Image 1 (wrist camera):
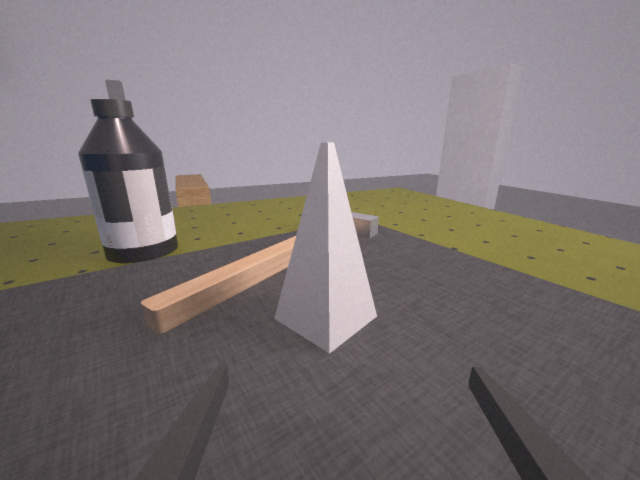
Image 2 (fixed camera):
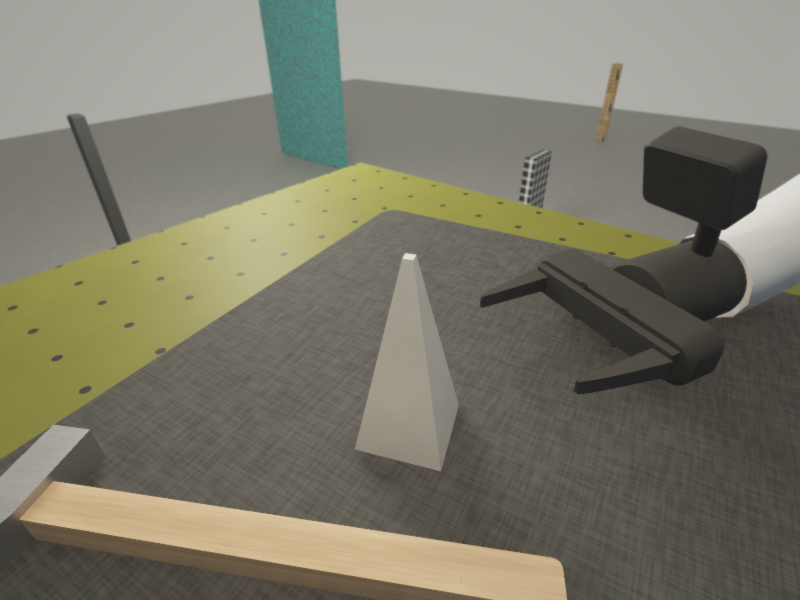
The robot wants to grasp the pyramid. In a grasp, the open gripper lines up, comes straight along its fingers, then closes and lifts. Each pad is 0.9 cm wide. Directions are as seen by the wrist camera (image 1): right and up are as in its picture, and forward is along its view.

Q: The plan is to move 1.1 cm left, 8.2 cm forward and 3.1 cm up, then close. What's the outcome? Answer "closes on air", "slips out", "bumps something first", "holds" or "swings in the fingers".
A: holds
